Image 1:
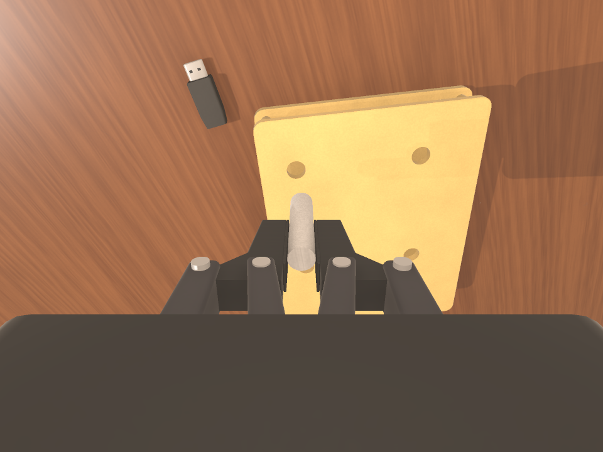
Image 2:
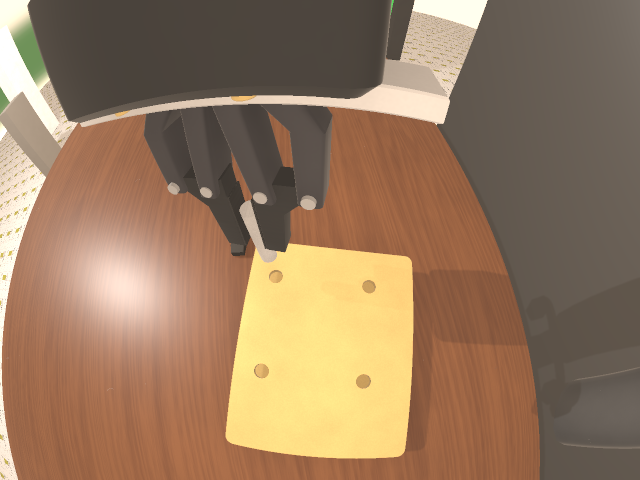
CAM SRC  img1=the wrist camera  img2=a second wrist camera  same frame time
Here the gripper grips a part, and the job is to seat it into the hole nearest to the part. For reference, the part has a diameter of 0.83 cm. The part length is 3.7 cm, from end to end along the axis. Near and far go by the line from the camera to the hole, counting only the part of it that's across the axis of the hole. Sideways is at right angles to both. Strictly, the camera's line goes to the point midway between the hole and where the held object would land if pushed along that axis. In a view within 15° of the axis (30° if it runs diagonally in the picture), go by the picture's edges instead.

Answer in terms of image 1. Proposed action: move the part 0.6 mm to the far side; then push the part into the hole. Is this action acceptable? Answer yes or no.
No. Tilt the part's tail end 4° right and 4° to the far side, pivoting on its tip. Then make that move, and slide it straight in.
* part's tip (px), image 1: (301, 202)
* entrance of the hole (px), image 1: (296, 170)
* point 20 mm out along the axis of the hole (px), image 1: (299, 191)
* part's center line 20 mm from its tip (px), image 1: (301, 229)
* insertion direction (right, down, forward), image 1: [-0.08, -0.55, 0.83]
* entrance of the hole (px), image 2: (275, 276)
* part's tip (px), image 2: (268, 255)
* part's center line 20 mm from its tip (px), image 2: (259, 233)
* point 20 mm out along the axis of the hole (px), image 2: (271, 264)
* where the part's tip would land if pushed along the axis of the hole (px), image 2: (275, 275)
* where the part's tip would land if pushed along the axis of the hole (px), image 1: (295, 168)
